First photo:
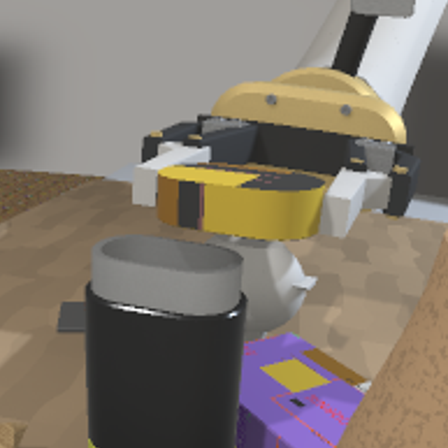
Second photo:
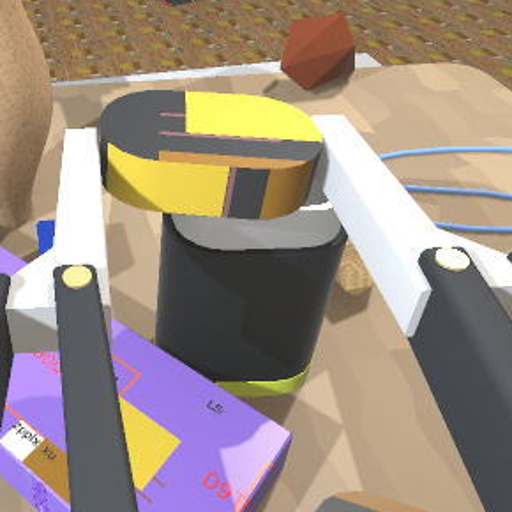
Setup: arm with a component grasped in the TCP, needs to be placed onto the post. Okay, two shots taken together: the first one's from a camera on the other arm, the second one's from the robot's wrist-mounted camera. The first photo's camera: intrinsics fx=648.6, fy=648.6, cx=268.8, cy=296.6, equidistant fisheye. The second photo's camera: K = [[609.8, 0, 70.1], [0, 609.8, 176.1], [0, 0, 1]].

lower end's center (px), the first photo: (238,221)
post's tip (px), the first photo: (166,252)
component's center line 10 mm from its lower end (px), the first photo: (240,186)
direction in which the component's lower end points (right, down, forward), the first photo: [-0.06, 0.93, 0.36]
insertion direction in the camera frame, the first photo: [-0.09, 0.93, 0.36]
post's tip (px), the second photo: (260,178)
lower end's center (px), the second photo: (201,174)
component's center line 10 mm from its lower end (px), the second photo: (206,137)
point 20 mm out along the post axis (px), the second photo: (272,109)
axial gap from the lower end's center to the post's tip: 0.0092 m
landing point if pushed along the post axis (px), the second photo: (197,205)
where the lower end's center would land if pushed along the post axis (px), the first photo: (235,251)
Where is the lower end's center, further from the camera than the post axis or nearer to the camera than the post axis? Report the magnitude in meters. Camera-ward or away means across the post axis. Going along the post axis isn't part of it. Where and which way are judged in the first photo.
further, 0.0048 m
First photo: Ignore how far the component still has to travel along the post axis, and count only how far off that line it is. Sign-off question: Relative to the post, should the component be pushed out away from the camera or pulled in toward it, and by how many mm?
In toward the camera, 4.8 mm
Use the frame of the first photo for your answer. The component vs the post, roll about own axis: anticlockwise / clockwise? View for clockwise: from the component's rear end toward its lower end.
clockwise
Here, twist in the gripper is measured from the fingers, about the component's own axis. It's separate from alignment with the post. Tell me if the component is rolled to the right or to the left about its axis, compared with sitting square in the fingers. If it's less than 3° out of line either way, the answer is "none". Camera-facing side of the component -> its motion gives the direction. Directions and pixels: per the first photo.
left
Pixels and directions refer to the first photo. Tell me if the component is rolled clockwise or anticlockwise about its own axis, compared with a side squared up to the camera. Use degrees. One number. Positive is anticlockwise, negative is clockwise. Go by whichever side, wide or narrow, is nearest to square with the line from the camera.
-21.9
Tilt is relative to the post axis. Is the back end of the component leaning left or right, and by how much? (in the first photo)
Left, 1.8°
